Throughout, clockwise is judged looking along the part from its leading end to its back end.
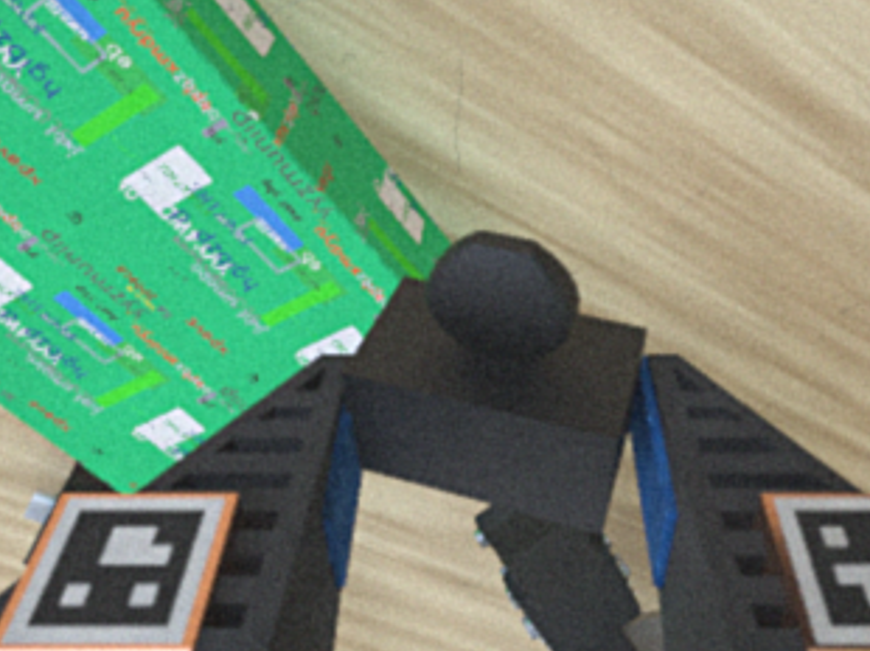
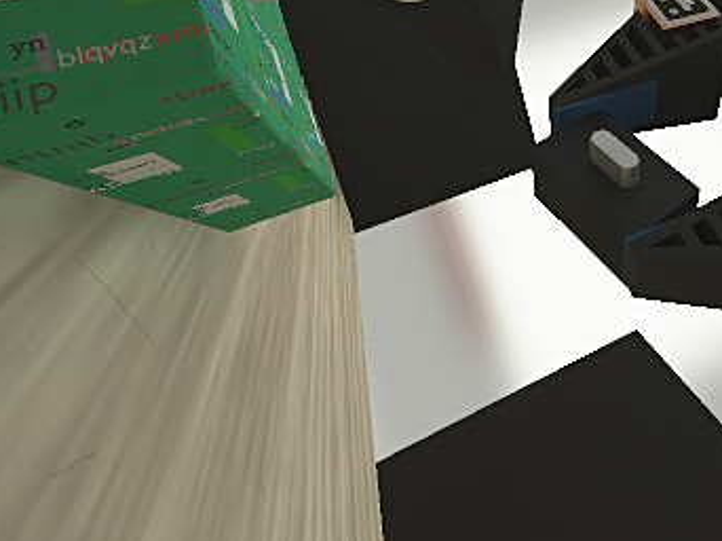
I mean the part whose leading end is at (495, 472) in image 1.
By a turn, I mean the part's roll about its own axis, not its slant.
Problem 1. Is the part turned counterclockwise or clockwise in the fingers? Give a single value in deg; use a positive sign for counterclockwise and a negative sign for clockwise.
17
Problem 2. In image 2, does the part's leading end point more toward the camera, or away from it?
toward
